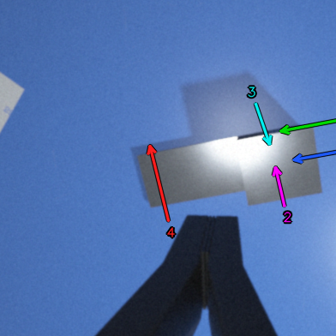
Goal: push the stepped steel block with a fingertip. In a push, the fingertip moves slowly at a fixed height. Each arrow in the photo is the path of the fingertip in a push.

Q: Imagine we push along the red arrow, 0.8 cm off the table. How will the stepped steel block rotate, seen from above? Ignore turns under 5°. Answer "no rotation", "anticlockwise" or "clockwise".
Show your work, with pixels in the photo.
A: The push goes from (168, 220) to (150, 146).
In the photo, it goes mostly up.
The center of mass is at (257, 164).
The push's line passes left of the center of mass.
Pushing up, left of the center of mass, turns it clockwise.
Answer: clockwise
